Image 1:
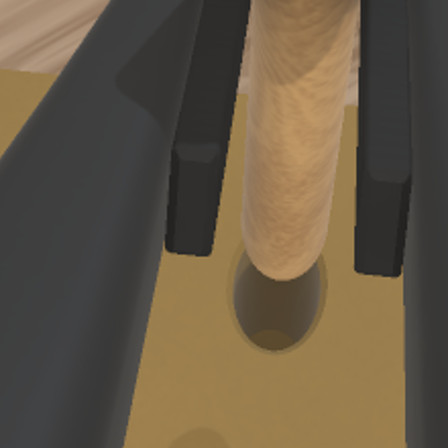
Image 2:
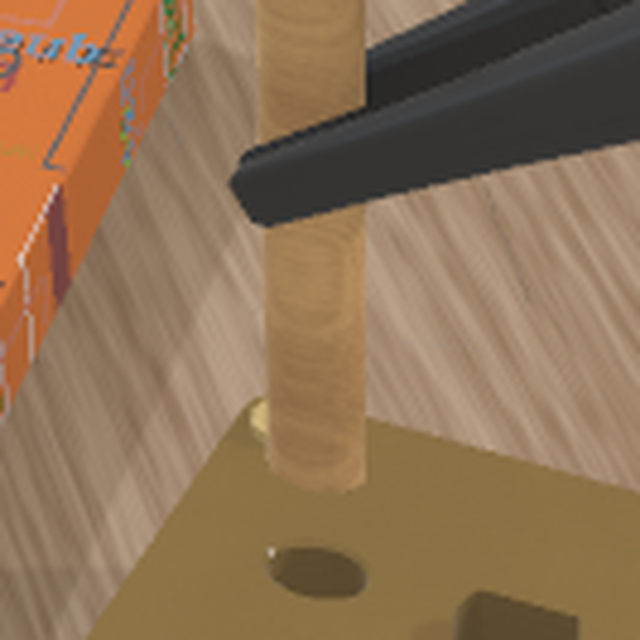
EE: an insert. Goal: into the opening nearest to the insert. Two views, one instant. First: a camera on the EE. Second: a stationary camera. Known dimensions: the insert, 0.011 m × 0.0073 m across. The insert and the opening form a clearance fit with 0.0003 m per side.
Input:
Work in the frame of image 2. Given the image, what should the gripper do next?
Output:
It's lined up and straight, so push it straight in.
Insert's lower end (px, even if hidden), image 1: [284, 220]
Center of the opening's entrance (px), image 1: [277, 285]
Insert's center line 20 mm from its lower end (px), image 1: [296, 105]
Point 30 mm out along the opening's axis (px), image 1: [291, 127]
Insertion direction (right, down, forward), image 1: [-0.01, 0.63, 0.77]
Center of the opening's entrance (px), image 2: [317, 569]
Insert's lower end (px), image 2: [317, 470]
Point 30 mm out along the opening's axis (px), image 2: [313, 348]
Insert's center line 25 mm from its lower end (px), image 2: [314, 276]
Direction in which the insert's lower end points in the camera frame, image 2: [0.01, 0.63, 0.78]
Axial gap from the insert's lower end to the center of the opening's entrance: 13.8 mm
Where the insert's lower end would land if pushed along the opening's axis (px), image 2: [318, 568]
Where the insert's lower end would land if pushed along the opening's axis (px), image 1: [278, 286]
